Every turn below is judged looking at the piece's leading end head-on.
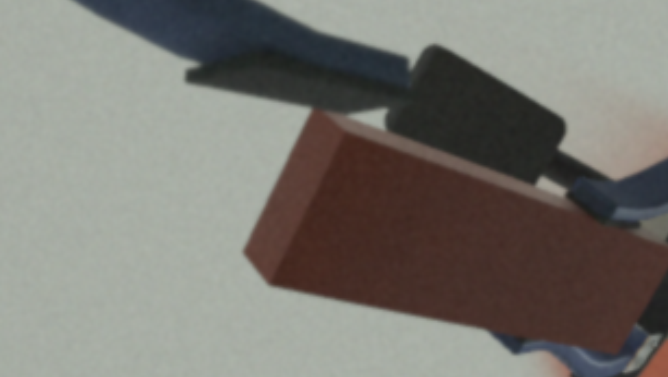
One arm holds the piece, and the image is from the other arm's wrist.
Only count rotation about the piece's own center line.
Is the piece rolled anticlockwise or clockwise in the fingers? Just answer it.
Anticlockwise
